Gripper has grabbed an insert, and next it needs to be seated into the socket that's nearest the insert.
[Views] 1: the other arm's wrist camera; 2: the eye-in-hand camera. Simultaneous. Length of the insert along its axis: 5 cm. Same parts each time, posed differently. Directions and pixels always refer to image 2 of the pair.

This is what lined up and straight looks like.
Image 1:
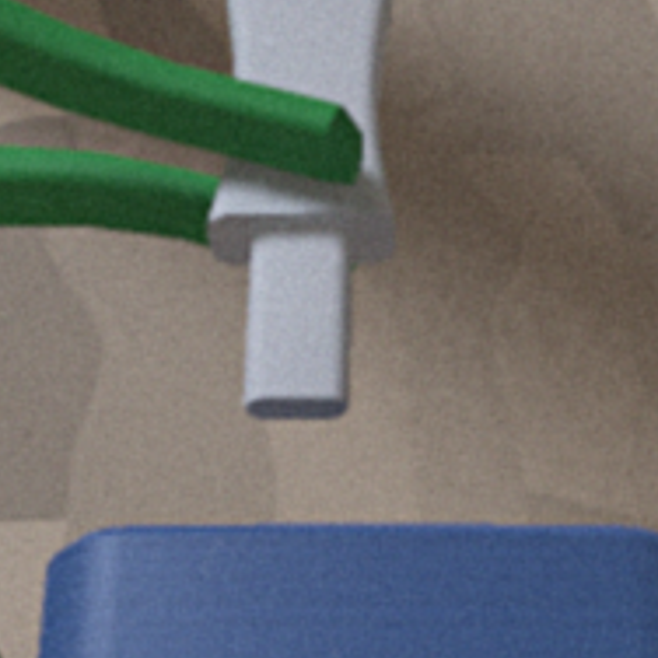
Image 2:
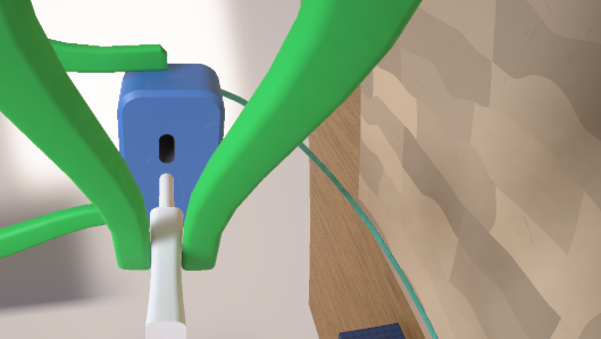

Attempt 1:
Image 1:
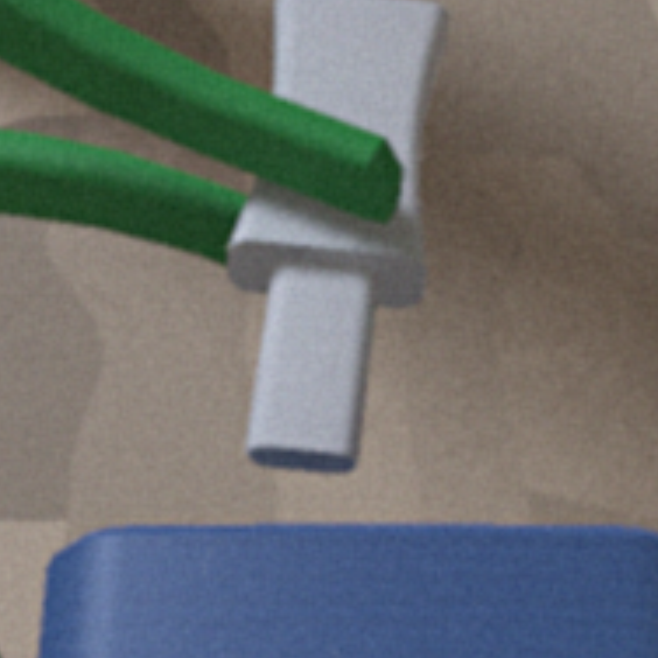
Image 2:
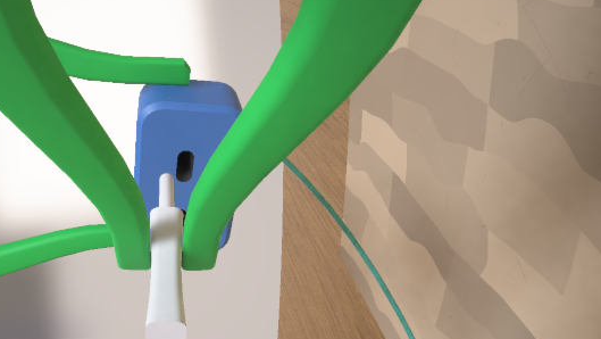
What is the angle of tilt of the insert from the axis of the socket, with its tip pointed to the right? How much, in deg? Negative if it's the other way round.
1

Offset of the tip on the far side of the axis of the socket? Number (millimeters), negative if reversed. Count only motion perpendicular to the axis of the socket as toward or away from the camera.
0.1

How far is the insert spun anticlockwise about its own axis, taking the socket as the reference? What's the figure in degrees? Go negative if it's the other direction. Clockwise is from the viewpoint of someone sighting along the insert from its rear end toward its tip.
4

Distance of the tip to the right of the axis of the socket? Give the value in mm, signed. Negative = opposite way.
-5.1

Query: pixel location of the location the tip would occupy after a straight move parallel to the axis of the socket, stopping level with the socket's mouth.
(166, 168)

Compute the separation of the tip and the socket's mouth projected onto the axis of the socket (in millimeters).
9.8

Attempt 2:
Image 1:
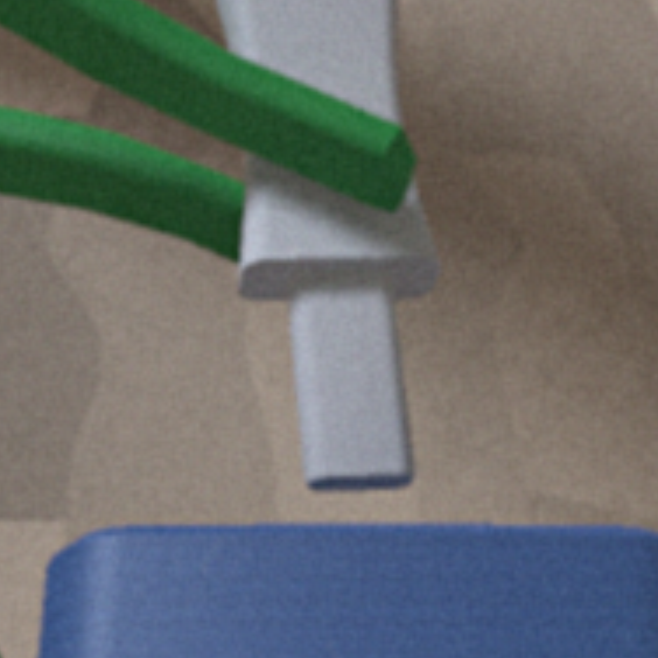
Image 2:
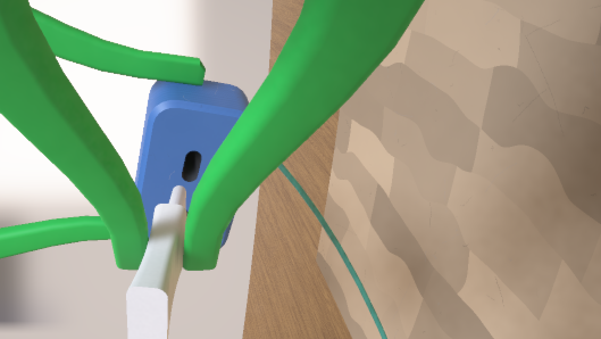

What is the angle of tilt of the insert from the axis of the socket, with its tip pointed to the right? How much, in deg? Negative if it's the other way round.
8

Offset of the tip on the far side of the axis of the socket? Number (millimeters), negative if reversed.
4.6

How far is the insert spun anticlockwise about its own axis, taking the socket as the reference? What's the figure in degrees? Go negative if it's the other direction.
10

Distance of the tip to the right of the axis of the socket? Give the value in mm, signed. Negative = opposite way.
-3.9

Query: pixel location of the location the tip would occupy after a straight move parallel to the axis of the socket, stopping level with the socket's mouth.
(178, 181)

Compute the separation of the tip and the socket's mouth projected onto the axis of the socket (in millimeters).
9.1
